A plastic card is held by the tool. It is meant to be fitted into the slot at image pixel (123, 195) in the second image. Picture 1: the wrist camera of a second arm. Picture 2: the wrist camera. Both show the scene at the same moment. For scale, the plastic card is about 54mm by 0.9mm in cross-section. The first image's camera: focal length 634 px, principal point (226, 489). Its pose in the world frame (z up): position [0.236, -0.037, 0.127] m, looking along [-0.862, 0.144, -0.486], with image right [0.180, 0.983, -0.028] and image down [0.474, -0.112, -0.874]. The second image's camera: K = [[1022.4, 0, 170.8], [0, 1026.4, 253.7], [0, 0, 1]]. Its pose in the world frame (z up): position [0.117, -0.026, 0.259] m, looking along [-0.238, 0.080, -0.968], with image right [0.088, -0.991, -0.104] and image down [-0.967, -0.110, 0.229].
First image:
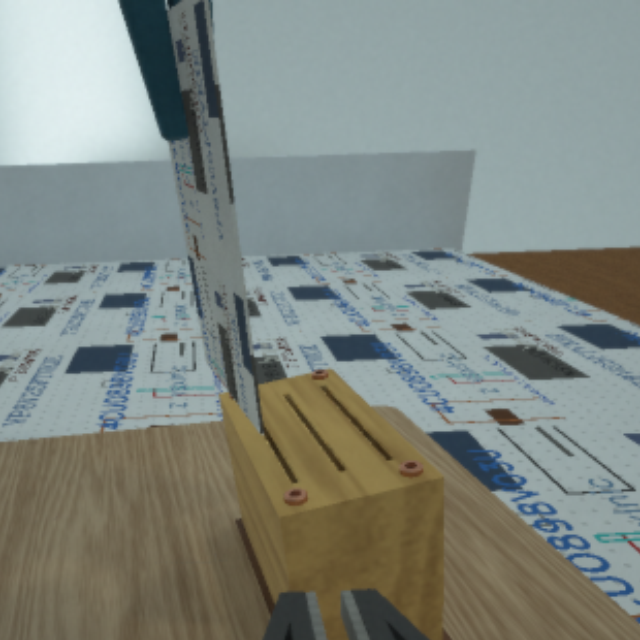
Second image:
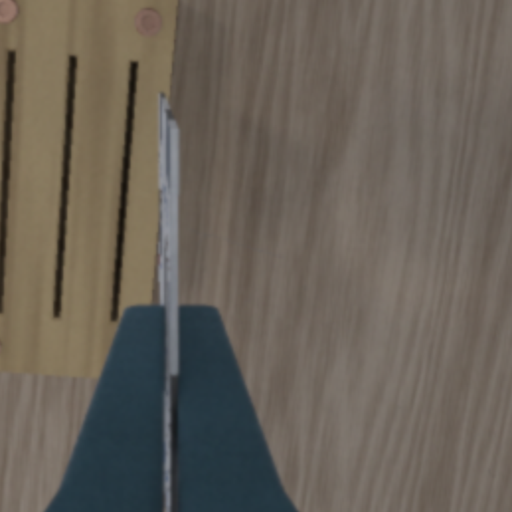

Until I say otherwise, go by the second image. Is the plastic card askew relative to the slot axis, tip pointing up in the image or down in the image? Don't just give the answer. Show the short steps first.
Tip at (161, 232)
50 mm back along its center line: (167, 294)
If it were straight, that would be at (171, 308)
The difference has a component of 13.9 px up in the image
At about 6.53 px/mm, that's 13.9 / 6.53 = 2.1 mm
Its back end leans asin(2.1 / 50) = 2° that way, so its tip points down in the image
Answer: down
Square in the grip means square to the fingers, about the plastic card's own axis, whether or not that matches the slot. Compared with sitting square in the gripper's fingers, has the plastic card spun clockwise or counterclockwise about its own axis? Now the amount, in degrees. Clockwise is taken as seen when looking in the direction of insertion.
0°
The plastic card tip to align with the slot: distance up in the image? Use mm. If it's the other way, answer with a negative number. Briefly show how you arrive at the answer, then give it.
Tip at (161, 232), slot at (123, 195)
Gap along the axis ≈ 13.4 mm
Pushed straight in, it lands at (160, 218)
Its miss has a component of 22.7 px down in the image
Scale that way ≈ 4.75 px/mm
Offset = 22.7 / 4.75 = 4.8 mm
Answer: +4.8
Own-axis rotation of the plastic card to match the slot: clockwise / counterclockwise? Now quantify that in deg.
5° clockwise
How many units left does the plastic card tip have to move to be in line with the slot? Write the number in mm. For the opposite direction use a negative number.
+7.4
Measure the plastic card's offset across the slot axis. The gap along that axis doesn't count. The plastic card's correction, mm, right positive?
-7.4 mm
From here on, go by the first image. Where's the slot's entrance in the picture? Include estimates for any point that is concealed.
(268, 436)
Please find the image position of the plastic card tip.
(231, 394)
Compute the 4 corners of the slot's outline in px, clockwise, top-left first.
(246, 403), (251, 402), (297, 479), (291, 481)
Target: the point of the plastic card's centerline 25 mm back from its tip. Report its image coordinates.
(217, 304)
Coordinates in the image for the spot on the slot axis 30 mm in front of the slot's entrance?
(253, 333)
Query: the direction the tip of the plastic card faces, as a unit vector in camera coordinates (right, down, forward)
[0.14, 0.83, 0.54]
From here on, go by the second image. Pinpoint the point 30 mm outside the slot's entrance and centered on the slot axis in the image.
(122, 227)
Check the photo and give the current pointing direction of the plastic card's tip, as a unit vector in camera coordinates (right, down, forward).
[-0.03, -0.20, 0.98]
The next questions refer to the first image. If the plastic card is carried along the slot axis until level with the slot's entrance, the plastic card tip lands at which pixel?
(239, 437)
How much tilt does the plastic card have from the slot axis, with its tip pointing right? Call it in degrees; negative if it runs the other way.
-1
